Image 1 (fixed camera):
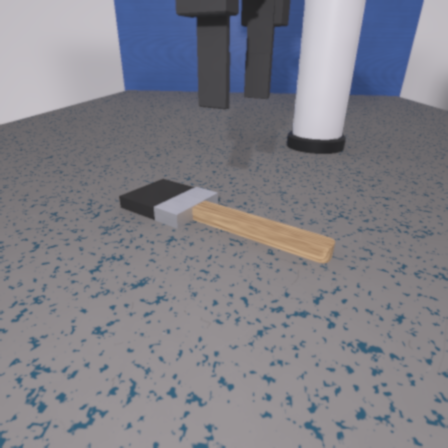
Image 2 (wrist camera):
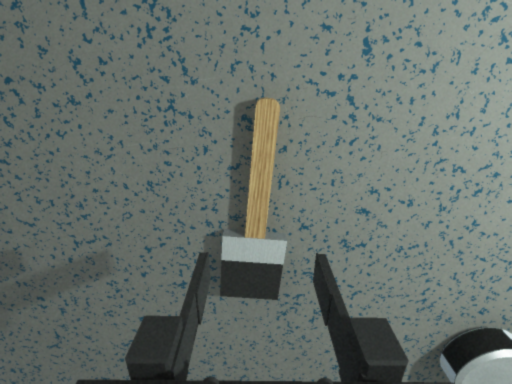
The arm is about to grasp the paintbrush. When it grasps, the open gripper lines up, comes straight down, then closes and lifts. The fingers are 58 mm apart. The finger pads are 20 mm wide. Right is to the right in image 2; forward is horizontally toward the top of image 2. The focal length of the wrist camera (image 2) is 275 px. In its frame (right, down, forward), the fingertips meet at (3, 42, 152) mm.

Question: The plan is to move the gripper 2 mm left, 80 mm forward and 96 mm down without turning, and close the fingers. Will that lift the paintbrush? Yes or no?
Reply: Yes

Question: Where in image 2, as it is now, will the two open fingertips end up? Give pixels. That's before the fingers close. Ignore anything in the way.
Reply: (219, 99) and (295, 100)

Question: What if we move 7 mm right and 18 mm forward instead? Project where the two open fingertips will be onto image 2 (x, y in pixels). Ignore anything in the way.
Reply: (220, 238) and (330, 240)

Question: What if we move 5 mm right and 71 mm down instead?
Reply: (230, 209) and (303, 209)

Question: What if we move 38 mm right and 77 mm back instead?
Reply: (275, 360) and (362, 361)

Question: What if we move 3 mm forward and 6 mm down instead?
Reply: (211, 255) and (312, 256)
